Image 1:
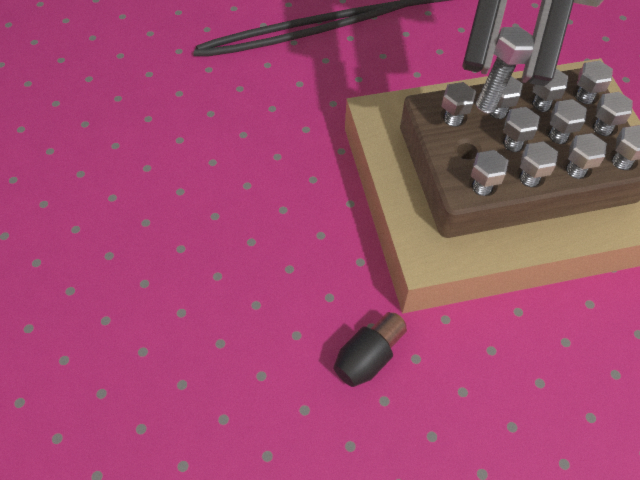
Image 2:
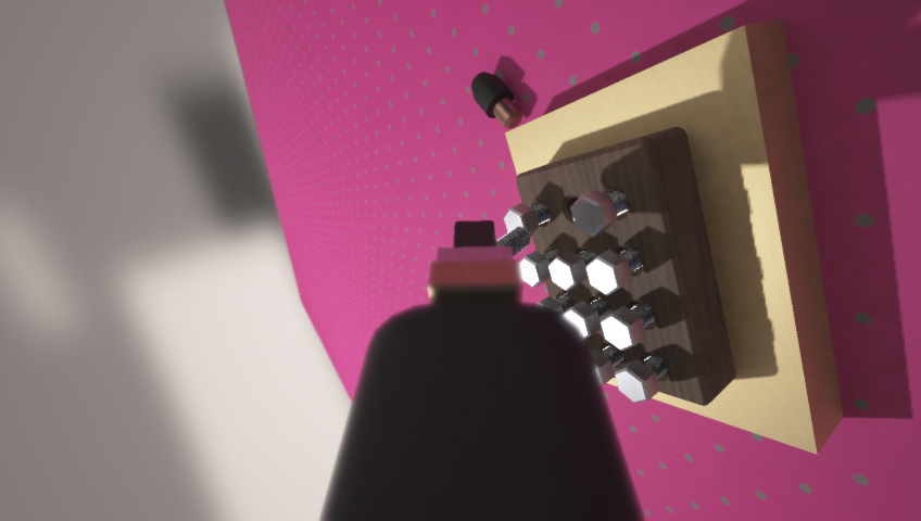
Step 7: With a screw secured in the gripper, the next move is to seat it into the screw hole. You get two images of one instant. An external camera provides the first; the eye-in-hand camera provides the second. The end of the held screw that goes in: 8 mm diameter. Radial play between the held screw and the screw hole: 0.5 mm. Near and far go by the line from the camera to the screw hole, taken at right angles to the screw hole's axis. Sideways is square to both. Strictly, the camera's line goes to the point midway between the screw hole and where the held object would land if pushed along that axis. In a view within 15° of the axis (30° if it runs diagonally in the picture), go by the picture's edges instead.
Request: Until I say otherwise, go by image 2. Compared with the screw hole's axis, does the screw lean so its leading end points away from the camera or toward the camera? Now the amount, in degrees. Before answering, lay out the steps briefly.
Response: Leading end at (523, 235)
10 mm back along its center line: (504, 249)
If it were straight, that would be at (501, 245)
The difference has a component of 0.4 px toward the camera
At about 1.62 px/mm, that's 0.4 / 1.62 = 0.2 mm
Its tail end leans asin(0.2 / 10) = 1° that way, so its leading end points away from the camera
Answer: 1° away
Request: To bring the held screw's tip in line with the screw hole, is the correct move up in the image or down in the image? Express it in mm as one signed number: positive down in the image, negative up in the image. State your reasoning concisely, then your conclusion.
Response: Leading end at (523, 235), screw hole at (573, 209)
Gap along the axis ≈ 26.2 mm
Pushed straight in, it lands at (574, 212)
Its miss has a component of 3.6 px down in the image
Scale that way ≈ 2.61 px/mm
Offset = 3.6 / 2.61 = 1.4 mm
Answer: -1.4
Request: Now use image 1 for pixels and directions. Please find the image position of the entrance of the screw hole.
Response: (468, 149)
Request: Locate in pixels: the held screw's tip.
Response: (485, 106)
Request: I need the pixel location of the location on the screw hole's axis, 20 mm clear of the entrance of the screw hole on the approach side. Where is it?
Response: (478, 117)
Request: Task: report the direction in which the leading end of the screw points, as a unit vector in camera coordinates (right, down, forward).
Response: [-0.15, 0.59, 0.79]
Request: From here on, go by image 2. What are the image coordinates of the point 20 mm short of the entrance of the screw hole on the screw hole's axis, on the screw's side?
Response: (535, 226)
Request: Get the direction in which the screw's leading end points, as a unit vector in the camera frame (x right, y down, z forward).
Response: [0.72, -0.51, 0.47]
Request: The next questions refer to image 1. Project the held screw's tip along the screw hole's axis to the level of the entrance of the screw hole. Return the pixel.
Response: (471, 149)
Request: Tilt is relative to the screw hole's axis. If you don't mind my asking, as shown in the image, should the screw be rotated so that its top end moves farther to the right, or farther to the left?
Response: Its top end should move 6° farther to the left.
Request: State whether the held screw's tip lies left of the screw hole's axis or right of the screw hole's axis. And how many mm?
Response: 1.3 mm right
